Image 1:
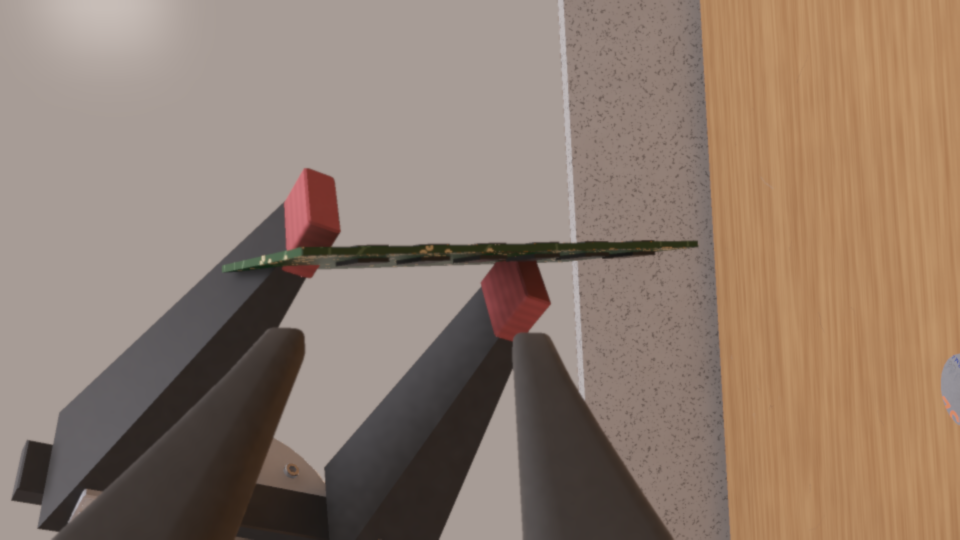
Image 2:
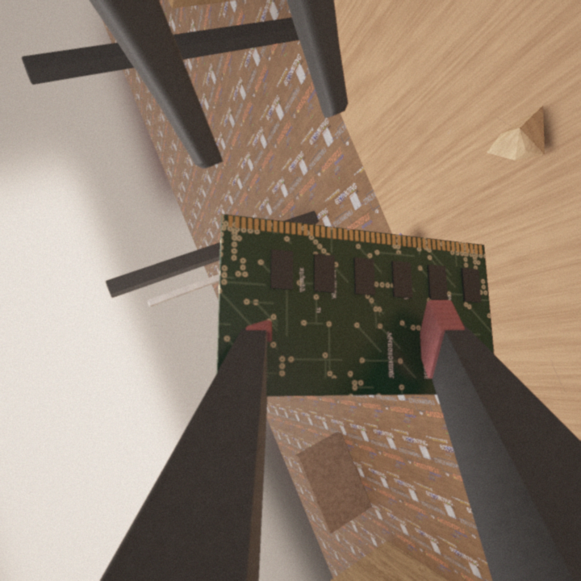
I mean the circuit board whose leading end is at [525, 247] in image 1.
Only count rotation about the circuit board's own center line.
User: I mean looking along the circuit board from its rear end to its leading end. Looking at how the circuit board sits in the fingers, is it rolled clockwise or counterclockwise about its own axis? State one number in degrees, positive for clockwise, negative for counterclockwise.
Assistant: 18.5

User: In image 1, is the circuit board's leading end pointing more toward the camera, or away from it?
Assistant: toward
